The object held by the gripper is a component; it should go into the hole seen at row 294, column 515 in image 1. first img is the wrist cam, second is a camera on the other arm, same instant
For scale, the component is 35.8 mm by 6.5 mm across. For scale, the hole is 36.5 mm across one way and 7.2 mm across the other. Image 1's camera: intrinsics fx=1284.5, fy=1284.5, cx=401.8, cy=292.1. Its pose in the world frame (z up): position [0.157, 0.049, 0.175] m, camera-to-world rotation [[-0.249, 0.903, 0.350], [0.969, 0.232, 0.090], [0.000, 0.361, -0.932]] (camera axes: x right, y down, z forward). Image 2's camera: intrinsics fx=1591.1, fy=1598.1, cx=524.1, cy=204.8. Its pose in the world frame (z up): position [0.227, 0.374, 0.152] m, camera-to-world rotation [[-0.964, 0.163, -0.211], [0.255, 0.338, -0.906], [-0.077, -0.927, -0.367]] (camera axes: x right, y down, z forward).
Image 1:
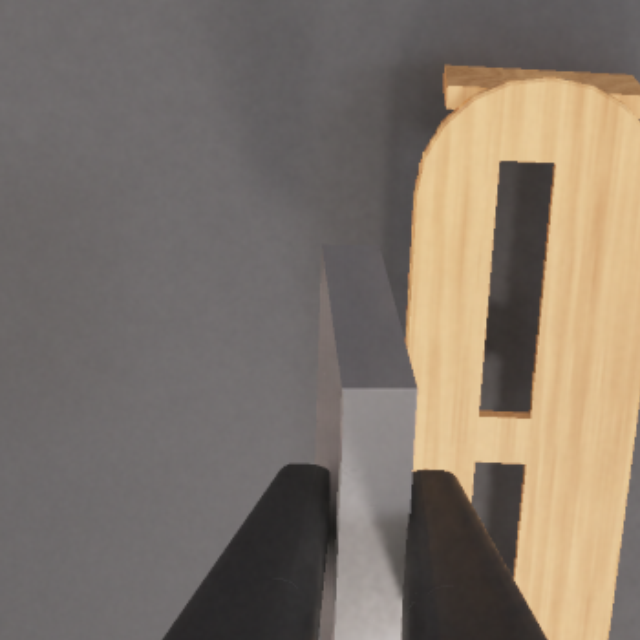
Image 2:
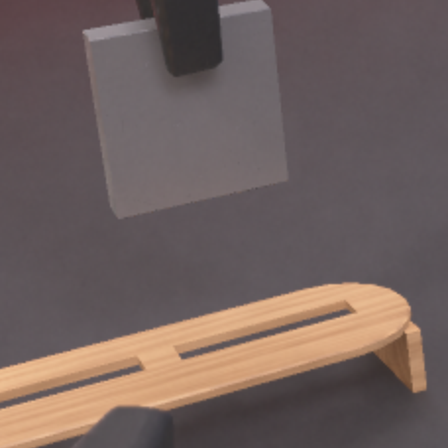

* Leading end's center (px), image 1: x=344, y=389
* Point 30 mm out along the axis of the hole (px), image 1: x=538, y=392
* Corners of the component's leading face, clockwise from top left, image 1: x=321, y=243, x=379, y=244, x=365, y=521, x=312, y=522
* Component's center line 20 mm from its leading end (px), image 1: x=356, y=472
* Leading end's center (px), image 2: x=200, y=194
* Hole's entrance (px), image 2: x=266, y=329
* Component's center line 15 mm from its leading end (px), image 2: x=191, y=127
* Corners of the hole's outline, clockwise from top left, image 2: x=172, y=346, x=345, y=299, x=357, y=312, x=182, y=360
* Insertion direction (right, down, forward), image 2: [0.08, 0.93, 0.37]
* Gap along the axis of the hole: 23.1 mm
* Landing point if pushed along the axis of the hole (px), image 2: x=217, y=296
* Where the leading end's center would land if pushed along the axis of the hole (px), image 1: x=351, y=314
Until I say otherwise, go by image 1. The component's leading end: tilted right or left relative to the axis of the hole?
Left
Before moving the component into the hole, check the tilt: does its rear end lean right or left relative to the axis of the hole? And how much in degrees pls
6° right
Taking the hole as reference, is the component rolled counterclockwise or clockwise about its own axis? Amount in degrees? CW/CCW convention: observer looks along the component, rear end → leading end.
0°
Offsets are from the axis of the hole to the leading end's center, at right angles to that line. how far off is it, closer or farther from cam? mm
farther, 1.4 mm
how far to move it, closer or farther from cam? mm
closer, 1.4 mm
